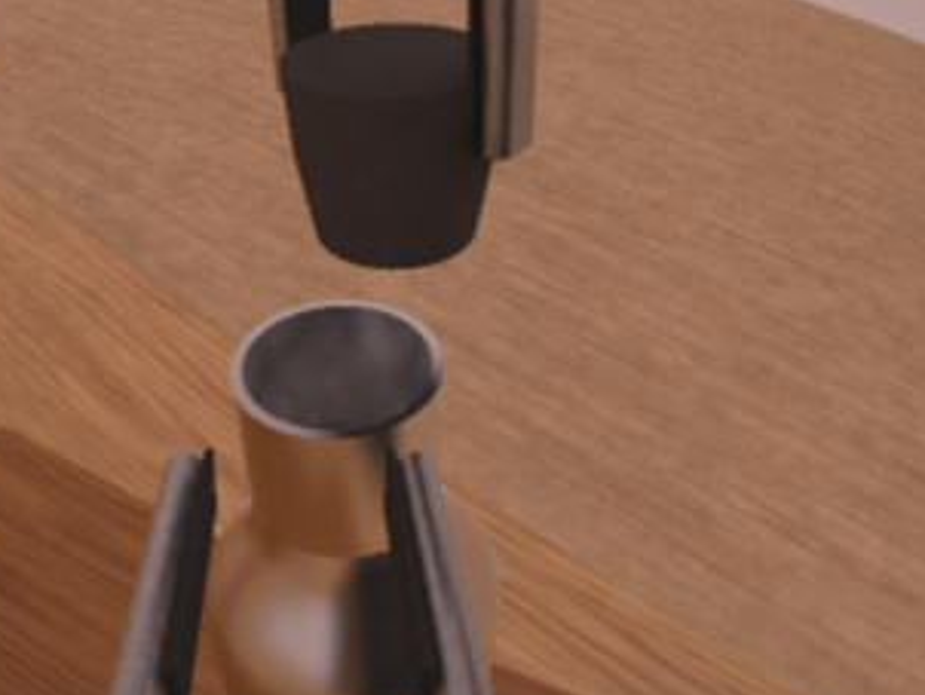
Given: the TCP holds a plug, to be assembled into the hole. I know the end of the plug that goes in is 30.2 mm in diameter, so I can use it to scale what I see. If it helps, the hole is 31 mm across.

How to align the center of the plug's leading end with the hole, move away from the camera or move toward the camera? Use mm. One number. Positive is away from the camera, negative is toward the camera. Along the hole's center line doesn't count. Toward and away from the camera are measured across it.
-10.2
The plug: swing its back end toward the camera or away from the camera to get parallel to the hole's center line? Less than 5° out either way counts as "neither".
neither
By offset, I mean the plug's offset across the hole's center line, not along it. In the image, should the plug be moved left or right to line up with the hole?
Left
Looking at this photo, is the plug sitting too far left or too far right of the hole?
It's sitting too far right.
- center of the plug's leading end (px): (396, 224)
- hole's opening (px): (336, 362)
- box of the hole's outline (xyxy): [241, 305, 432, 430]
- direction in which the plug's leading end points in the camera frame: [0.08, 0.82, 0.57]
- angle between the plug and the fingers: 0.0°
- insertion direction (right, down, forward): [0.08, 0.82, 0.57]
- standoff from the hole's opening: 19.1 mm
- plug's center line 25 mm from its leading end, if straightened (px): (391, 75)
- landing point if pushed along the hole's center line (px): (397, 321)
